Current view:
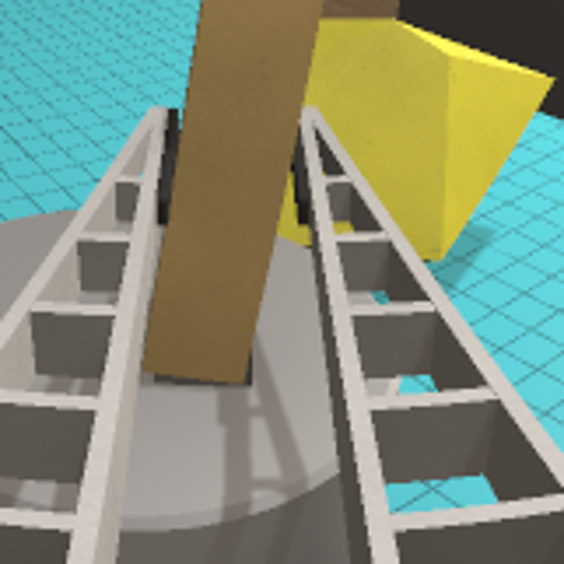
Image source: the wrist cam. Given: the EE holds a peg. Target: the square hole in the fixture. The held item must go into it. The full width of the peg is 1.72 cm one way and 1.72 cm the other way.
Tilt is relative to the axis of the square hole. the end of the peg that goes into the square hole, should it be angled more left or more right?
right
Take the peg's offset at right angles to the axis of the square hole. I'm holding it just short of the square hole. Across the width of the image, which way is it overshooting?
To the left.
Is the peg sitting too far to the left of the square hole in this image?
Yes
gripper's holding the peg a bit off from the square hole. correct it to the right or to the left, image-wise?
to the right
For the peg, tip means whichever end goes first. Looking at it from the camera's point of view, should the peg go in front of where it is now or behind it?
behind
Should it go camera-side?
No.
